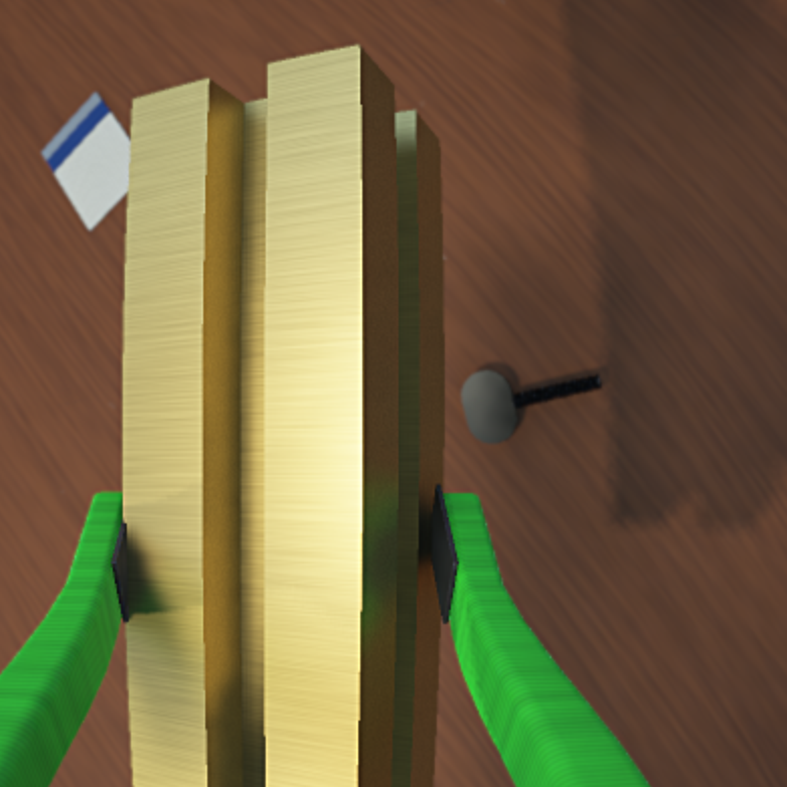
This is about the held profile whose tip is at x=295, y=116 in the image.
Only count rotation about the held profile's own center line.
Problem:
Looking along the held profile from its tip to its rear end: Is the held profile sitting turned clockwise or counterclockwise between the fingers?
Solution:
clockwise
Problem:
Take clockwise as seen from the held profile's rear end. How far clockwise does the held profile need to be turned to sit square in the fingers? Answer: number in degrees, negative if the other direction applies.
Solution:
26
